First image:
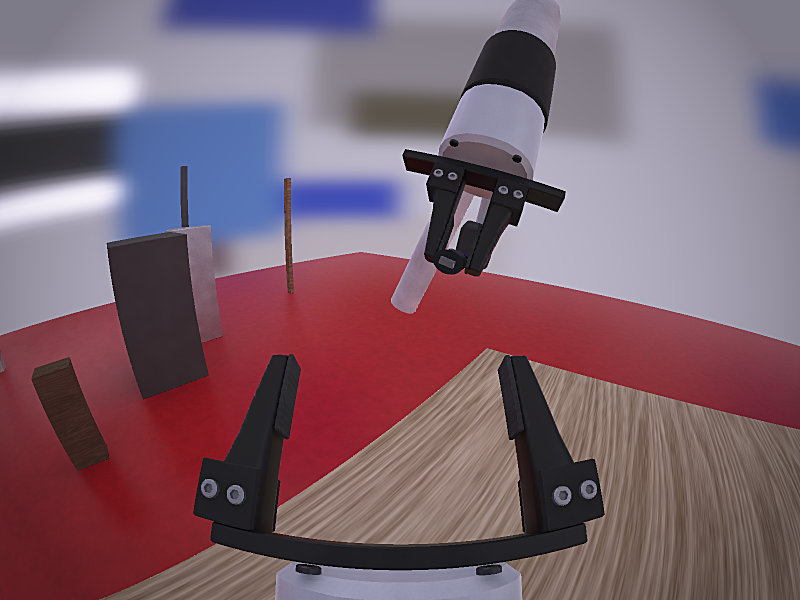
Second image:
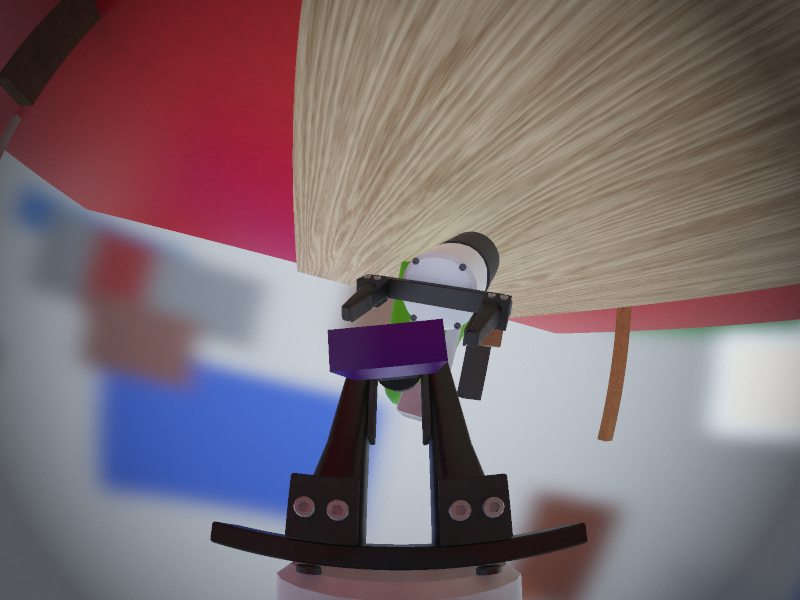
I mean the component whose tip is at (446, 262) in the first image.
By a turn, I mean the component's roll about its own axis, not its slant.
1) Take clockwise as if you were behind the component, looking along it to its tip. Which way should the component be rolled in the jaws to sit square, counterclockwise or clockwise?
Clockwise
